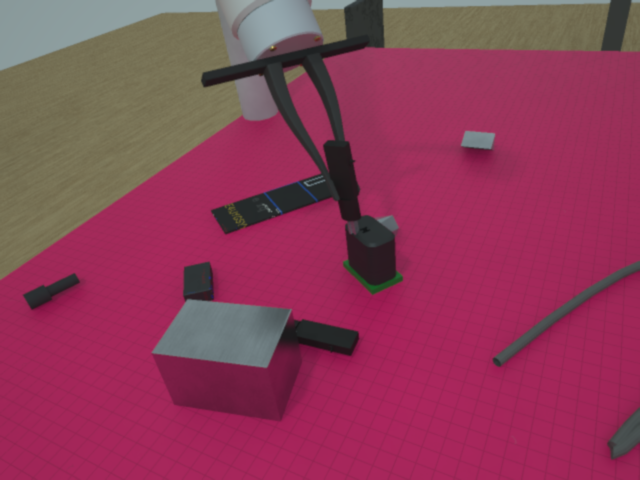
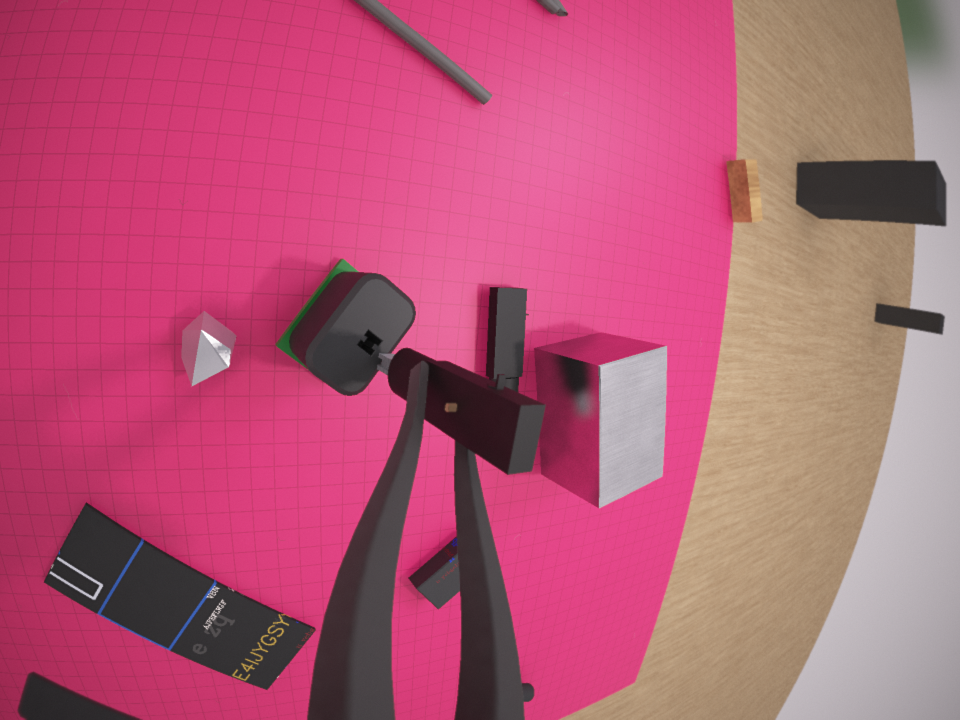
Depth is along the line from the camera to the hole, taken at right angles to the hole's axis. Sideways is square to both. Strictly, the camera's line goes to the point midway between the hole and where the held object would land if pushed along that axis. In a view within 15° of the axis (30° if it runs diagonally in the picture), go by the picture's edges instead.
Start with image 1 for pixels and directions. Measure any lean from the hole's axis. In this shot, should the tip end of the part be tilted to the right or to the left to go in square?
It should be tilted to the left.

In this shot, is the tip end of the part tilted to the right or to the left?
It's tilted to the right.

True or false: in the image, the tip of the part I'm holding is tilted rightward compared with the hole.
True

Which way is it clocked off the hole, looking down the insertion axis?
Counterclockwise

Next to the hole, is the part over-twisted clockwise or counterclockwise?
counterclockwise

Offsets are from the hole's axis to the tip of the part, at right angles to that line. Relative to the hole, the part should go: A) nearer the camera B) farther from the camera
B

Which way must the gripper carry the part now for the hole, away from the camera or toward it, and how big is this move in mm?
Away from the camera, 2.6 mm.

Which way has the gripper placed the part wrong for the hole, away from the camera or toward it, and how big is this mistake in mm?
Toward the camera, 2.6 mm.

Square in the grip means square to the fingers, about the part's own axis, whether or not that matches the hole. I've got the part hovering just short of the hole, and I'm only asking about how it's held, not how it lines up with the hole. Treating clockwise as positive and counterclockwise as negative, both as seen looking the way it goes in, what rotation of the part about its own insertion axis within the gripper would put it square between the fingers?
30.8°

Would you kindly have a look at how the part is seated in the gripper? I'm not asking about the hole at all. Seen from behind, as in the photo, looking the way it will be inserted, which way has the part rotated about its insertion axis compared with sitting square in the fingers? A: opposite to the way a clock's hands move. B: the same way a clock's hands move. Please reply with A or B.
A

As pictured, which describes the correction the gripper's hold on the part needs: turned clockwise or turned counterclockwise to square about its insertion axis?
It needs to be turned clockwise.

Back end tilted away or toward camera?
toward

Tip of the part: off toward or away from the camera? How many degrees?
Away, 3.4°

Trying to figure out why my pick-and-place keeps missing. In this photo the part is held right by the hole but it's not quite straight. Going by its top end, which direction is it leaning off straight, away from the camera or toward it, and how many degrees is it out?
Toward the camera, 3.4°

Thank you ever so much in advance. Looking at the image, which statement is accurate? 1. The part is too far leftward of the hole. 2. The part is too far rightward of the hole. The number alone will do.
1
